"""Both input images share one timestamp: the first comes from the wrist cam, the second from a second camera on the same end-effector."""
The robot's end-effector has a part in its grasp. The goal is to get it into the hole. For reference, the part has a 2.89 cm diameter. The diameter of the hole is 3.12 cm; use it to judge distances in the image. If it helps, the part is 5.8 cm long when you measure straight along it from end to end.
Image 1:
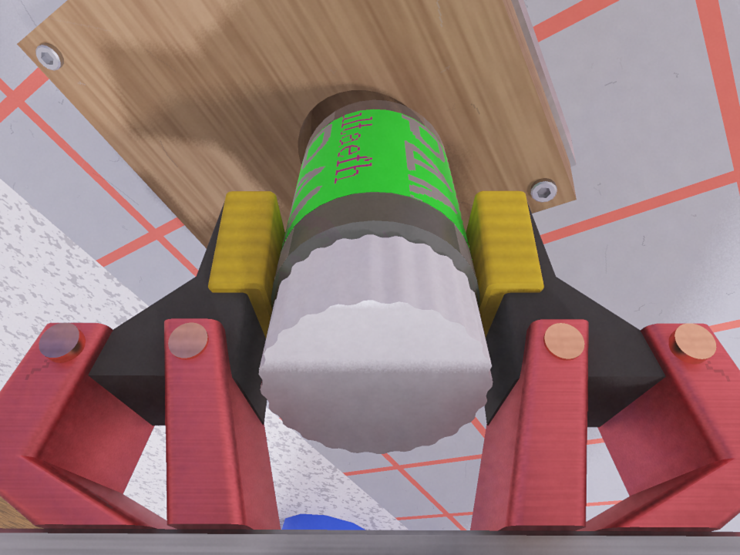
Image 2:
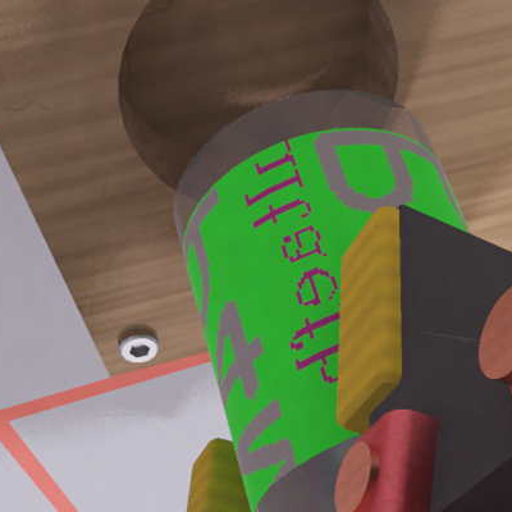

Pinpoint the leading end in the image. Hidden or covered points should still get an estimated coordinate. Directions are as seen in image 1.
[375, 166]

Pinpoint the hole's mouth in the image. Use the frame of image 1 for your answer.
[365, 157]

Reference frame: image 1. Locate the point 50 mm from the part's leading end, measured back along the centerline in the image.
[375, 341]

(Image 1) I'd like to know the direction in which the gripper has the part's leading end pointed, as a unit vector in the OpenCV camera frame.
[0.01, -0.62, 0.78]

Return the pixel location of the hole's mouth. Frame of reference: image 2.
[264, 94]

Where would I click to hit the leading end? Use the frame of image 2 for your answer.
[302, 182]

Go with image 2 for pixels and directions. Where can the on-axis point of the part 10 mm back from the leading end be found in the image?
[327, 255]

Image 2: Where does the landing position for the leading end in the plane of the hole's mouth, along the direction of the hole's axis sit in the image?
[281, 132]

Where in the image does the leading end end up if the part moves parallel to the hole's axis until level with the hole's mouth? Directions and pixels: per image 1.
[382, 144]

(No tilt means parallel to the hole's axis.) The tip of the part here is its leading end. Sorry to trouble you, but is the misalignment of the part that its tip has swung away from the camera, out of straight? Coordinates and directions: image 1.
Yes

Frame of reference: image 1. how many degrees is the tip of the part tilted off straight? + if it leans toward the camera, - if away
-8°

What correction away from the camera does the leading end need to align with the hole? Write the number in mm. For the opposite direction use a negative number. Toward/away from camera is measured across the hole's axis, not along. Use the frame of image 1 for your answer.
5

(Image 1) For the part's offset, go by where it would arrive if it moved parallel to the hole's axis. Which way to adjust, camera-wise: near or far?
Far.

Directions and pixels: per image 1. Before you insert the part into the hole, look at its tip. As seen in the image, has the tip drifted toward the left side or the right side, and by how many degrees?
The left side, 8 degrees

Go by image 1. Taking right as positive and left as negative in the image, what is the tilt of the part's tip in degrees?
-8°

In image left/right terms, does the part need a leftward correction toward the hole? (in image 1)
Yes

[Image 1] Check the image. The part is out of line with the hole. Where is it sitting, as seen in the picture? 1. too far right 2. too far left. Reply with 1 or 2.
1

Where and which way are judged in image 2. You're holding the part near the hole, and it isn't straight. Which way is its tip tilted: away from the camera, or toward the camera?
toward

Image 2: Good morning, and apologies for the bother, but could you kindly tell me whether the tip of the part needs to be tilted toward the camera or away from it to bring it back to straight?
Away
